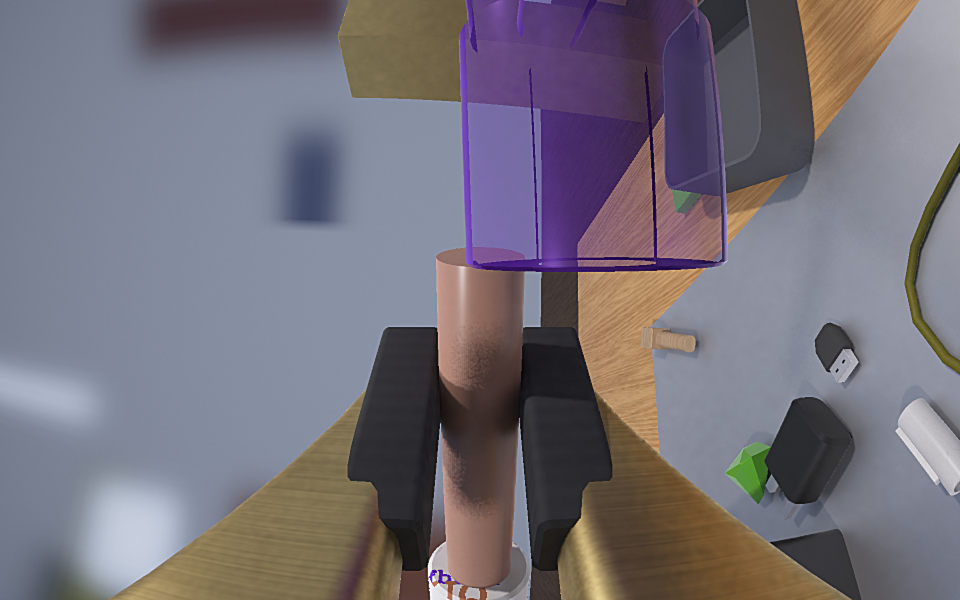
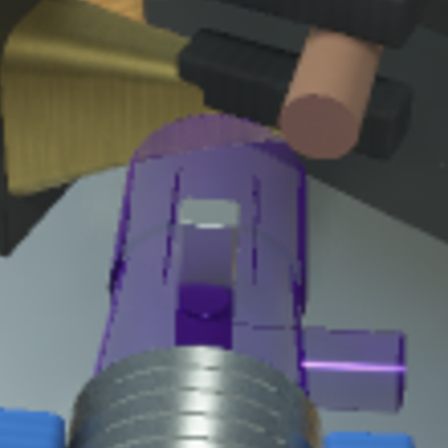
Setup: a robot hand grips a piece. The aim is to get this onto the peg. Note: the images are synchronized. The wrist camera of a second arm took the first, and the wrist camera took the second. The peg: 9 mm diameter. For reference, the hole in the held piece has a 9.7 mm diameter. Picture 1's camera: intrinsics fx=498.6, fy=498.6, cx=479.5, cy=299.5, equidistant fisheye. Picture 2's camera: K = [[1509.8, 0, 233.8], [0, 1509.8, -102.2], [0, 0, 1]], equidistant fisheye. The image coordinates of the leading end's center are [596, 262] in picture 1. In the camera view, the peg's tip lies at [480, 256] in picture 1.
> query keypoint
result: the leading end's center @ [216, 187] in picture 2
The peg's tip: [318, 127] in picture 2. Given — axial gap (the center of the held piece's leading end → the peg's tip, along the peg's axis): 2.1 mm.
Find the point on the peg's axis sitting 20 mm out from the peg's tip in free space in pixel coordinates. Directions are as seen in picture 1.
[481, 54]
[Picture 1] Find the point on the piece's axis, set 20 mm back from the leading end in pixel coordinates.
[584, 25]
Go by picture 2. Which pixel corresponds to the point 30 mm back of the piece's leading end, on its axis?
[201, 369]
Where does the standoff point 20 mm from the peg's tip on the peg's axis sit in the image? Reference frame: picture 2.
[281, 243]
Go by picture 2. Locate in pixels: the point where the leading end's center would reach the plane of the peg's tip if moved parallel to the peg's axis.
[221, 176]
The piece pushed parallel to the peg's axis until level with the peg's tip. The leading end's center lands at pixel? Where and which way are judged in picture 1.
[595, 288]
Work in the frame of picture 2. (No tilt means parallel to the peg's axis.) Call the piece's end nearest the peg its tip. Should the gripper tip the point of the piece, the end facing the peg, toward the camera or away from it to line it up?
Toward the camera
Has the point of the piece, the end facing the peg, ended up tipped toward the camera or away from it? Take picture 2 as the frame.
Away from it
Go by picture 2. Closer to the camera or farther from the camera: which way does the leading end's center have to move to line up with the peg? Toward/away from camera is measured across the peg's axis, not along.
Closer
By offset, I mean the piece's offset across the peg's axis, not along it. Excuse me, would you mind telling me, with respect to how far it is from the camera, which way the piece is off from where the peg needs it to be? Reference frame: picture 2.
Too far from the camera
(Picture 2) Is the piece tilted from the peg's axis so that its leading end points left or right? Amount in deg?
Left, 10.2°
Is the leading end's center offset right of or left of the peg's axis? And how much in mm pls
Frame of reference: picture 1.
Right, 10.4 mm
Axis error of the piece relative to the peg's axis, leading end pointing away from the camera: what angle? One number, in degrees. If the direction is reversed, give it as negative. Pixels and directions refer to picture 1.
-10.7
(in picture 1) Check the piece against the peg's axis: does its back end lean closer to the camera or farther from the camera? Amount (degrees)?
Farther, 10.7°
